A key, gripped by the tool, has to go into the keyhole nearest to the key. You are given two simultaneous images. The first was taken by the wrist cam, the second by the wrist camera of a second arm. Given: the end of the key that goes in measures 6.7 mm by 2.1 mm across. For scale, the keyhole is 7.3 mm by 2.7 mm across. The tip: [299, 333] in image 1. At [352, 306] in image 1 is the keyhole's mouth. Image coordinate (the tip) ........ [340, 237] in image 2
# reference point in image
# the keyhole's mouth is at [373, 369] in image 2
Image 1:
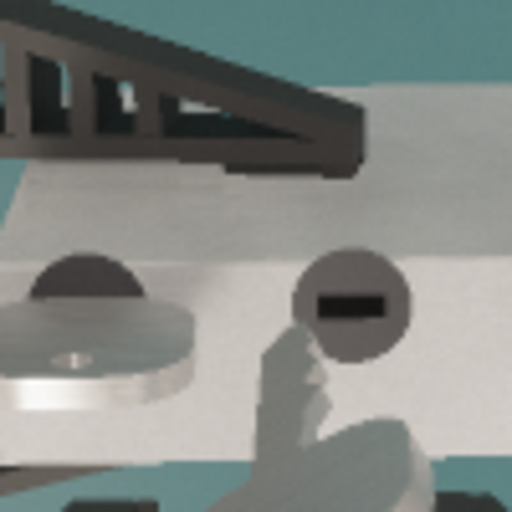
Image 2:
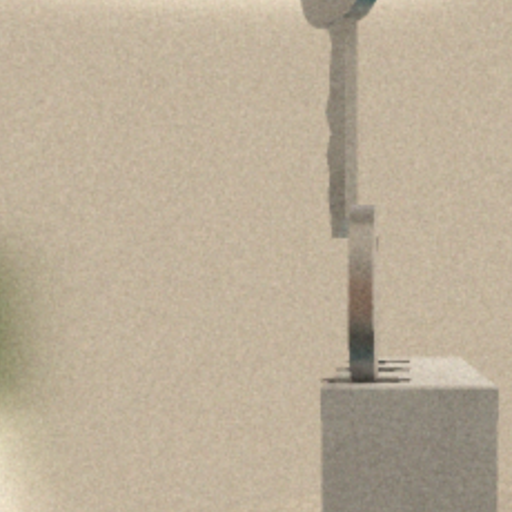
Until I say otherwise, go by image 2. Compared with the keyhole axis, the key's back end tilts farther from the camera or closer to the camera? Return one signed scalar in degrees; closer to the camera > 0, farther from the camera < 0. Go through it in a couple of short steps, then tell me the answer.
If it were straight, the key would be seen about 95° from end-on
It's seen about 93° from end-on
Its back end leans 95 - 93 = 2° closer to the camera, so its tip points farther from the camera
Answer: 2

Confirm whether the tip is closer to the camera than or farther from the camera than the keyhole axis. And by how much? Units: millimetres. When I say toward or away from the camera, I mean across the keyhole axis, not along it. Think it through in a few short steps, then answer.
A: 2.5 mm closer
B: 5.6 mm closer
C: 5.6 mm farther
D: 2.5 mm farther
Image 2: tip at [340, 237], keyhole at [373, 369]
Image 1: tip at [299, 333], keyhole at [352, 306]
Let g be the gap along the axis, d the offset away from image 2's camera, and s the offset to the right in image 2
s ≈ -5.1 mm
In image 2 it looks 20.8 mm out along the axis: 1.0 g + 0.05 d = 20.8
In image 1 it looks -5.3 mm across the axis (right is positive): 1.0 d - 0.05 s = -5.3
Solving: g = 21.1 mm, d = -5.6 mm
Answer: B

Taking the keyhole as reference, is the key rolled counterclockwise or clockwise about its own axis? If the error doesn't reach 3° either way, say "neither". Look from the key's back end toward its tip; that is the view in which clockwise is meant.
counterclockwise

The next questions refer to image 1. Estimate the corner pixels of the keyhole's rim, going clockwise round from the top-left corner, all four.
[316, 294], [387, 293], [387, 318], [317, 319]

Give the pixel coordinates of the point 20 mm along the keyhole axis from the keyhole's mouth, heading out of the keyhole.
[360, 375]

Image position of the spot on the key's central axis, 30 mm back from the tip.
[292, 463]

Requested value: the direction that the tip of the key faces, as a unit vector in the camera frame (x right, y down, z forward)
[0.03, -0.30, 0.95]

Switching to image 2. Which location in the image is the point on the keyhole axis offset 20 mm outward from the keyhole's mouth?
[372, 247]

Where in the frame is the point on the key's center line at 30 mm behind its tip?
[340, 40]

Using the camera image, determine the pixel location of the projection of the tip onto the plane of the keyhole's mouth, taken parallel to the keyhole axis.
[341, 371]

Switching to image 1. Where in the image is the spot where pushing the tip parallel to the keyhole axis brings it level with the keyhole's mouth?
[295, 263]

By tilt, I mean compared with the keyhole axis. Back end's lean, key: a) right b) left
b

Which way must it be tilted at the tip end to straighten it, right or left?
left
